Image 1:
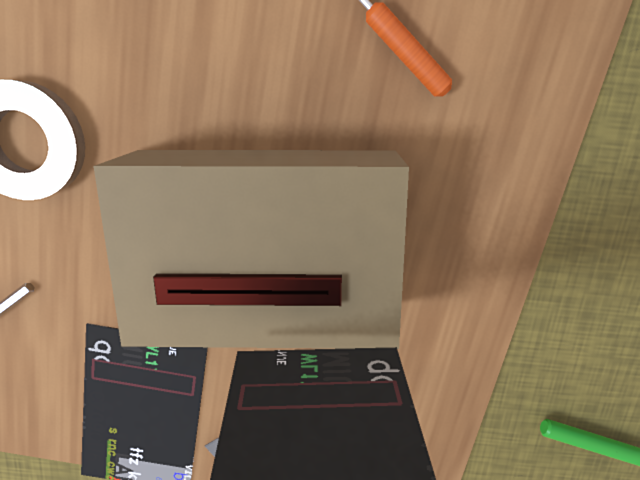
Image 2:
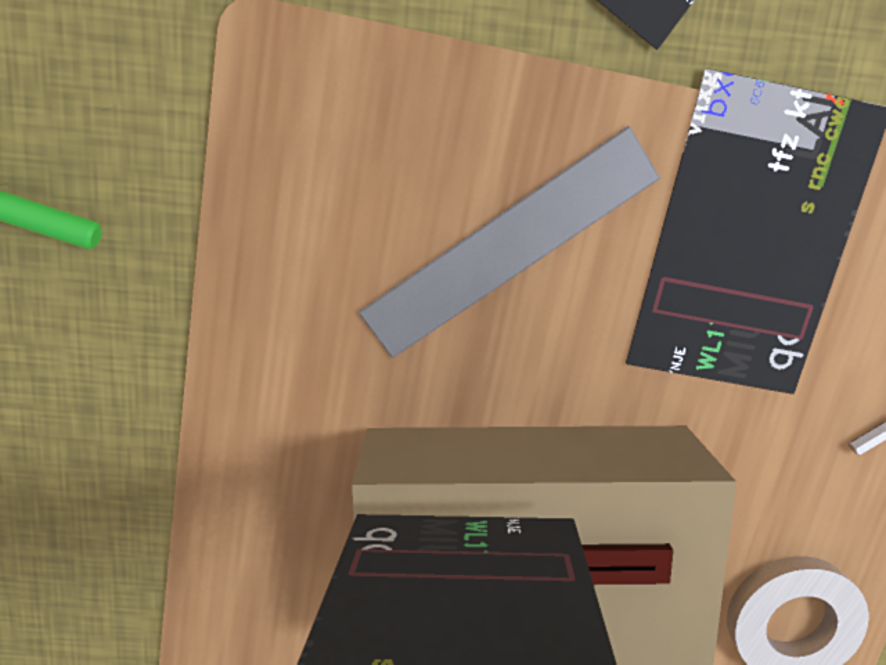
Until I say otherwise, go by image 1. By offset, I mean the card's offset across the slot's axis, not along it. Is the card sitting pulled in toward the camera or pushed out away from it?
Pushed out away from the camera, 13.1 mm.

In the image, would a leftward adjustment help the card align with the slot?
Yes

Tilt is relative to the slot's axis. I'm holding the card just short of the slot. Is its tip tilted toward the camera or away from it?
Toward the camera.

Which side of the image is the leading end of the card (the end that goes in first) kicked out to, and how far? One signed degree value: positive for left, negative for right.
4°
